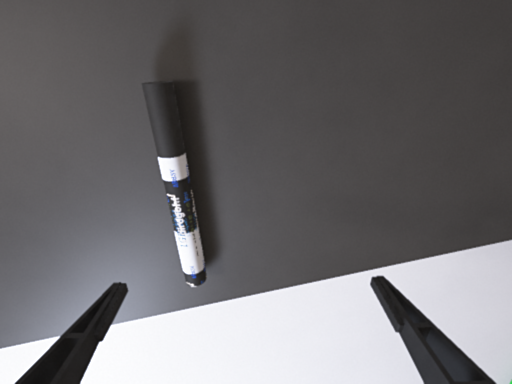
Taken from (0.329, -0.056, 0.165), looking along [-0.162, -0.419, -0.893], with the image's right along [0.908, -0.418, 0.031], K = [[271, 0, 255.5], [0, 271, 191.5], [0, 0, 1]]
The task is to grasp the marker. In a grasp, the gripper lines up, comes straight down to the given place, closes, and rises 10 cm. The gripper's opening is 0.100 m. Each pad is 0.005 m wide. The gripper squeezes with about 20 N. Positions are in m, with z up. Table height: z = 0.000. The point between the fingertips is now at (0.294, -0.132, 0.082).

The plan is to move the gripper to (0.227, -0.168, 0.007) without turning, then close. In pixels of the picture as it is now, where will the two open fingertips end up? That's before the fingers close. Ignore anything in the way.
(122, 271) and (255, 268)

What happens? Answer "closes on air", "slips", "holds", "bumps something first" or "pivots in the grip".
holds

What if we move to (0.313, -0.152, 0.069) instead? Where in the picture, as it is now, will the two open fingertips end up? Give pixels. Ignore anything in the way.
(198, 279) and (407, 274)

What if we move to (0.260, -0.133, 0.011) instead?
(127, 223) and (278, 220)
